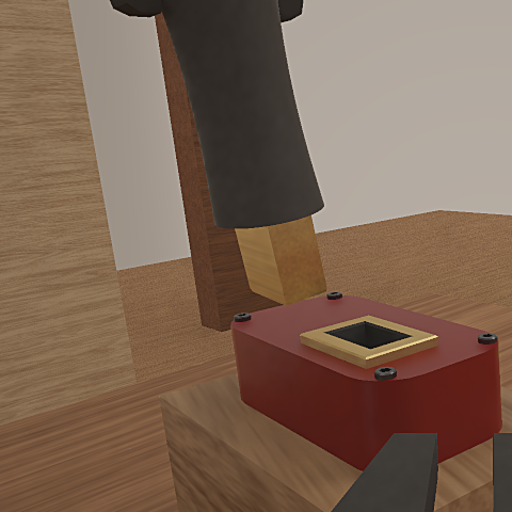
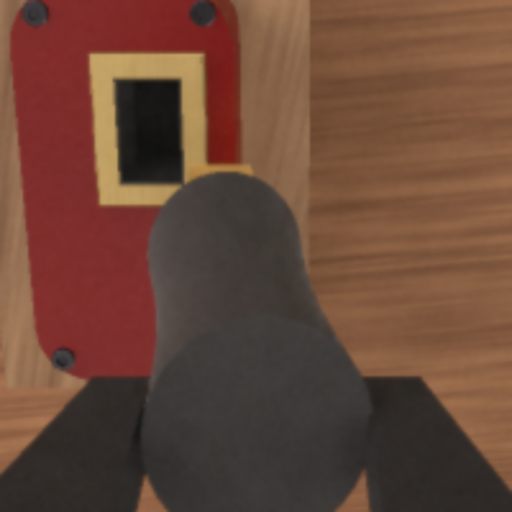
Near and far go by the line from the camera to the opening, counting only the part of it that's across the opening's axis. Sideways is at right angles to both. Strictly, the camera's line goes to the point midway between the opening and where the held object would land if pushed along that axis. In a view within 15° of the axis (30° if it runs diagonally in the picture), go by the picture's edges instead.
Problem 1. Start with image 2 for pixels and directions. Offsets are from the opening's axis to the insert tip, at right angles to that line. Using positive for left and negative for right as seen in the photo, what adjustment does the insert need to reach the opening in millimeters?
+17.1 mm

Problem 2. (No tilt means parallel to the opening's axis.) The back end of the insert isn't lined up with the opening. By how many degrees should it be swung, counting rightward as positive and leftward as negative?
-6°

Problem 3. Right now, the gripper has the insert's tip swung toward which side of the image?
Left

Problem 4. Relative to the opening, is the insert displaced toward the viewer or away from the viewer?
Away from the viewer

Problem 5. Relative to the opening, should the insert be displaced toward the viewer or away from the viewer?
Toward the viewer

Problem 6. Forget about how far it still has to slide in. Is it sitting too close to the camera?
No

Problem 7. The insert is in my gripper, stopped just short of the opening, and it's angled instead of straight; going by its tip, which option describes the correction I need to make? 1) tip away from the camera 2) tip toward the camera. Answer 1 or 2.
2

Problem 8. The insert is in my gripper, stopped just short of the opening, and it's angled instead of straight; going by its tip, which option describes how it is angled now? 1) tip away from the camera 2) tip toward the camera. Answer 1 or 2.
1

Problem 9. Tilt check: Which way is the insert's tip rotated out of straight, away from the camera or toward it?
The tip is rotated 4° away from the camera.
